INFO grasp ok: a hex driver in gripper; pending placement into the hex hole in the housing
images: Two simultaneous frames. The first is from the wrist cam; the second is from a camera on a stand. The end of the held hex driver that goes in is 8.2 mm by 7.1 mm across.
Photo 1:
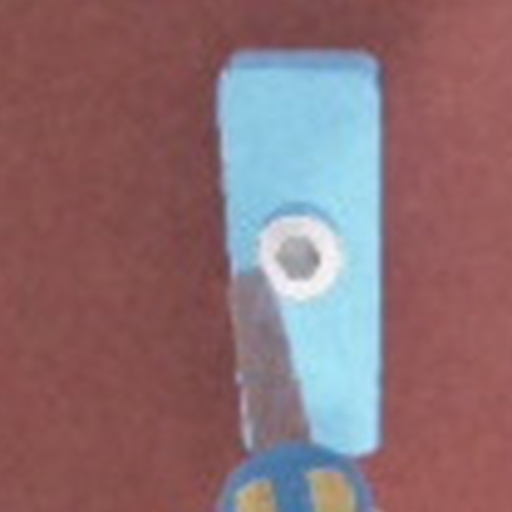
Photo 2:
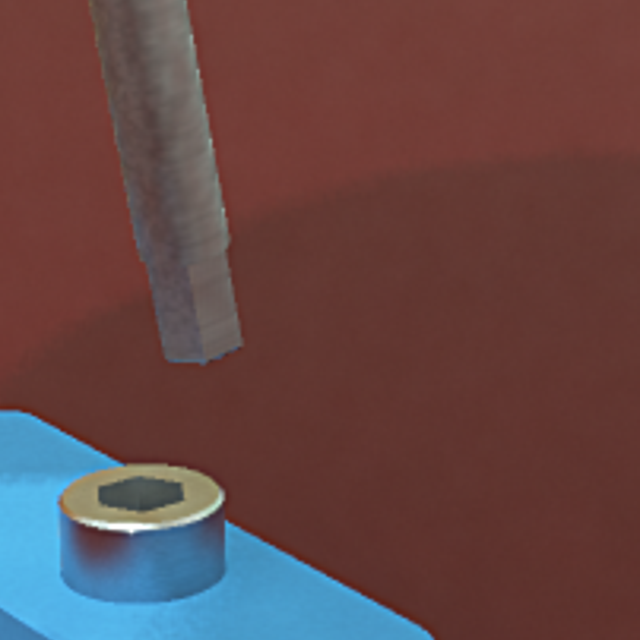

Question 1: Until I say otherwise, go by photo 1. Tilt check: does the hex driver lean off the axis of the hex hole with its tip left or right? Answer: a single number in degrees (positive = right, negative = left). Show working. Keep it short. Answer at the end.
Tip at (251, 286)
50 mm back along its center line: (280, 435)
If it were straight, that would be at (217, 437)
The difference has a component of 62.1 px right
At about 7.59 px/mm, that's 62.1 / 7.59 = 8.2 mm
Its tail end leans asin(8.2 / 50) = 9° that way, so its tip points left
Final answer: -9
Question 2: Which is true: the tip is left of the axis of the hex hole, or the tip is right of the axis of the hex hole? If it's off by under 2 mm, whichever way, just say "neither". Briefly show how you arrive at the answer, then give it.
Tip at (251, 286), hex hole at (298, 258)
Gap along the axis ≈ 12.7 mm
Pushed straight in, it lands at (258, 257)
Its miss has a component of 40.1 px left
Scale that way ≈ 5.75 px/mm
Offset = 40.1 / 5.75 = 7.0 mm
Final answer: Left
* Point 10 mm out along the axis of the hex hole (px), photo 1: (295, 281)
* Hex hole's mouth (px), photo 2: (140, 493)
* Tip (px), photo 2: (203, 347)
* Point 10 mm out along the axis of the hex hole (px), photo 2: (136, 391)
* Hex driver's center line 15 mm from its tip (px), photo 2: (174, 196)
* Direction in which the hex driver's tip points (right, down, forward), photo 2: [0.14, 0.88, 0.46]
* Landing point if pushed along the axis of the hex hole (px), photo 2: (206, 476)
